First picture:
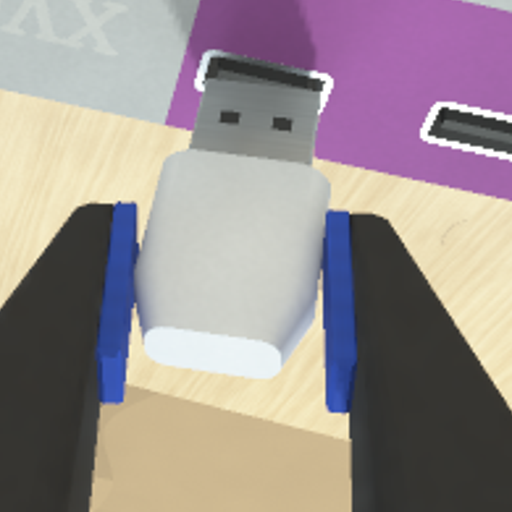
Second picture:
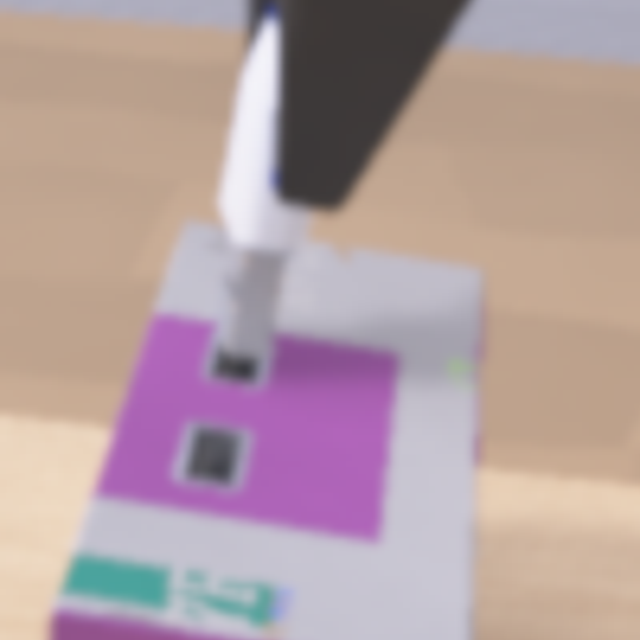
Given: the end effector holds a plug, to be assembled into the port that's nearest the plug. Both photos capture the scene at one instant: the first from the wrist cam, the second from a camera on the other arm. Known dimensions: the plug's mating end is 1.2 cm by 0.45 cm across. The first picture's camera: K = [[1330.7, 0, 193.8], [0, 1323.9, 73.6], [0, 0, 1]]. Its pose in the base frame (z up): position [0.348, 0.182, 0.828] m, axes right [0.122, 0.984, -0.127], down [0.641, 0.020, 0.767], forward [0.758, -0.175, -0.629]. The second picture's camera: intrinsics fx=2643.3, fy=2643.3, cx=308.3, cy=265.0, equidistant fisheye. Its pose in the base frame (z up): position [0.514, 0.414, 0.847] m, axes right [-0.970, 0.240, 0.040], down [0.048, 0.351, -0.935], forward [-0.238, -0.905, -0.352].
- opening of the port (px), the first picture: (263, 83)
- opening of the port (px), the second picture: (238, 357)
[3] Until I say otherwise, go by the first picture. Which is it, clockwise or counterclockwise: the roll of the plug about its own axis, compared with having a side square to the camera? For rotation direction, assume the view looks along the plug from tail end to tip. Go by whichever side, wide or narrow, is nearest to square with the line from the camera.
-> counterclockwise
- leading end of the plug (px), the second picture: (240, 338)
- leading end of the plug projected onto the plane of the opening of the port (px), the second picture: (237, 357)
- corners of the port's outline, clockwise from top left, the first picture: (211, 54), (326, 80), (314, 110), (201, 85)
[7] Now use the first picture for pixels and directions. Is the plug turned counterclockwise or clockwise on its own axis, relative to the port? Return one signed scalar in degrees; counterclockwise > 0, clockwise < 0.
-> 11
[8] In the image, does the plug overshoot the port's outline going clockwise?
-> No.
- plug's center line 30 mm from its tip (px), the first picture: (217, 327)
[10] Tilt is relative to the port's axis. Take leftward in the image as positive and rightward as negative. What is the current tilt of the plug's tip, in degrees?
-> -4°
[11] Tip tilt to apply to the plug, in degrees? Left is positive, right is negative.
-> +4°
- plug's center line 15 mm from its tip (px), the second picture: (266, 202)
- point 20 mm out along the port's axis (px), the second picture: (265, 179)
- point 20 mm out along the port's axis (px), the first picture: (248, 231)
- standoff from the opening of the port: 2.3 mm
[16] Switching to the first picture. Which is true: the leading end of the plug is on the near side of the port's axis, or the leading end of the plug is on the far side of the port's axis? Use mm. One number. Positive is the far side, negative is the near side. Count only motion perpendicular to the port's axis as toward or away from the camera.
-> 0.1
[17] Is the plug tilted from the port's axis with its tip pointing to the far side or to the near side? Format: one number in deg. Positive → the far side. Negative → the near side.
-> 3
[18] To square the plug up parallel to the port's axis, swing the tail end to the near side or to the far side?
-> far side
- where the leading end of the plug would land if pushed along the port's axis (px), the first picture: (264, 83)
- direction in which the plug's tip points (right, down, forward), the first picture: [0.17, -0.66, 0.74]
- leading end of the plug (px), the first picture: (262, 99)
